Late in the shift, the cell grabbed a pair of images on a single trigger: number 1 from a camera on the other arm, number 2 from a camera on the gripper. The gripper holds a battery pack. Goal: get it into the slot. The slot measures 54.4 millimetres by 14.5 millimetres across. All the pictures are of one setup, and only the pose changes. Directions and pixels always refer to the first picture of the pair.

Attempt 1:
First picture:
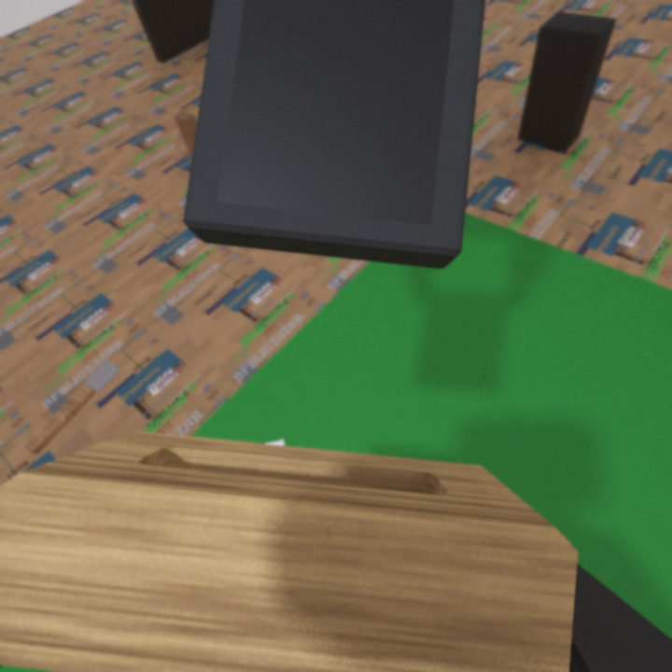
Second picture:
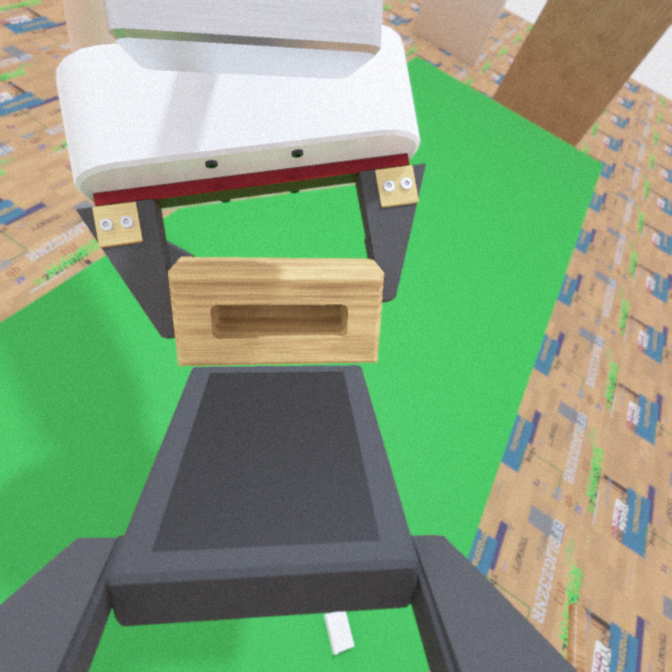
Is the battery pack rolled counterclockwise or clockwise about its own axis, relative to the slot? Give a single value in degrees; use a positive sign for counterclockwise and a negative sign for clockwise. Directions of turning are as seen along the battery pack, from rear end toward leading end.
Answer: 0.0

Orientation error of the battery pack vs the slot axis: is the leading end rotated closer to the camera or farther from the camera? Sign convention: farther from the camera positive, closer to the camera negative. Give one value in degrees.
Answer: -2.1

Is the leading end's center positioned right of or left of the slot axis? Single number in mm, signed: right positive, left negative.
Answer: 1

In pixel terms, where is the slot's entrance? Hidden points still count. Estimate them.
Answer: (295, 468)

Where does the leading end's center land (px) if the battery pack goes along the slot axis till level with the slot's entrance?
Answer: (301, 463)

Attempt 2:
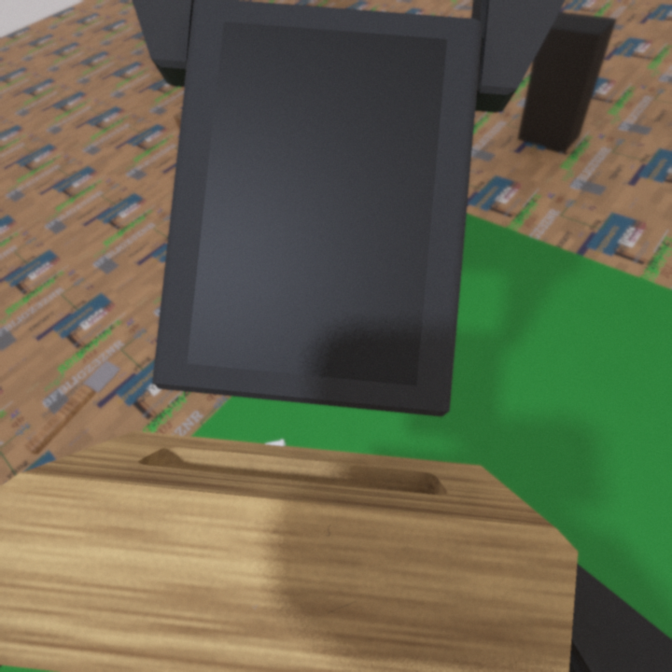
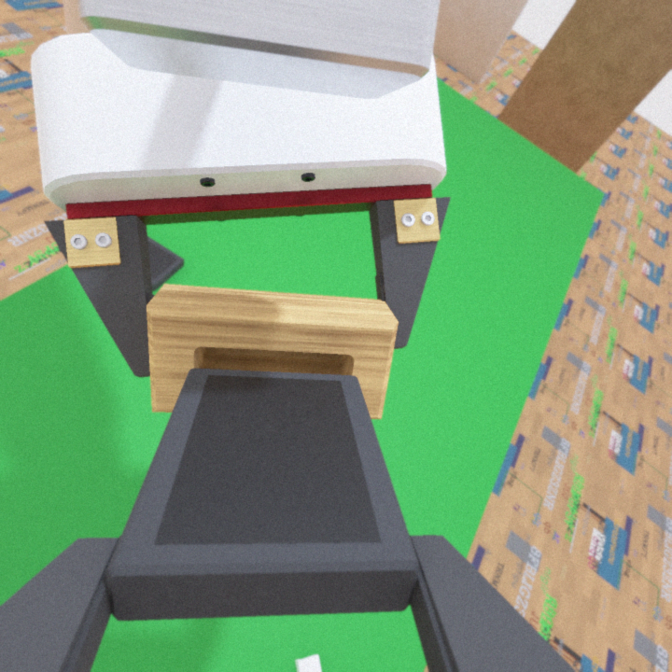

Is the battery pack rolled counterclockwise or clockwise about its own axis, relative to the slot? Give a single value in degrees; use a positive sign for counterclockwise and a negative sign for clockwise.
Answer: 0.0

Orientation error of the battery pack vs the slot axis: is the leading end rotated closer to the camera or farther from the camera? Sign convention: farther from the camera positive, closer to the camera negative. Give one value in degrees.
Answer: 0.0

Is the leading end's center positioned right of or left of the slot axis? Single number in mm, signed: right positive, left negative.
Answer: 0

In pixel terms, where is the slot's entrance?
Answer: (295, 468)

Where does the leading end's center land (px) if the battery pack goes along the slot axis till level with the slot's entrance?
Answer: (295, 468)

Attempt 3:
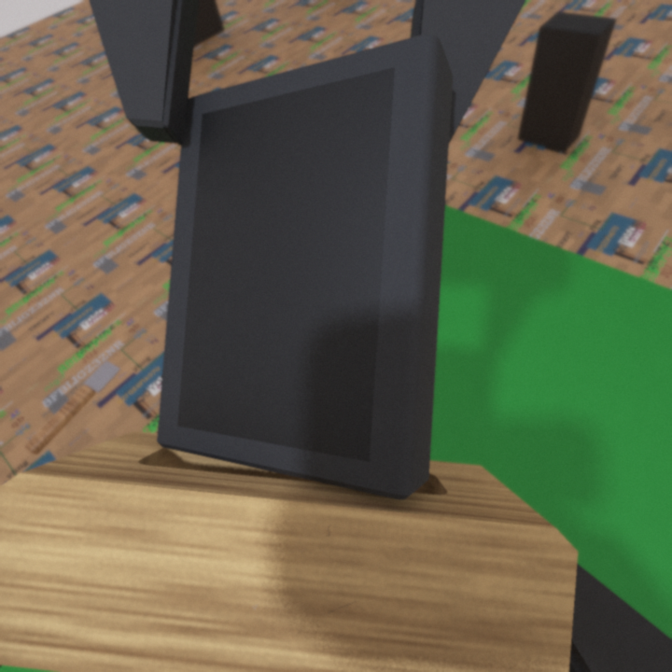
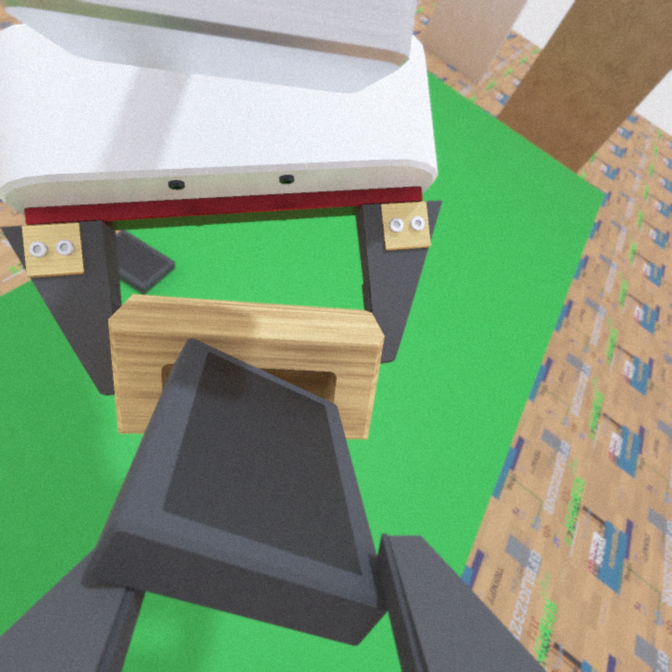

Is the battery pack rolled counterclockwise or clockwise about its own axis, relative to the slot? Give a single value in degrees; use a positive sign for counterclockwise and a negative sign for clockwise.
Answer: -25.6

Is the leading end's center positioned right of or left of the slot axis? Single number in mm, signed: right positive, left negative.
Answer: -3

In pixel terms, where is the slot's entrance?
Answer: (295, 468)

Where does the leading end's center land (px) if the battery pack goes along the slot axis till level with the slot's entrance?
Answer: (280, 468)
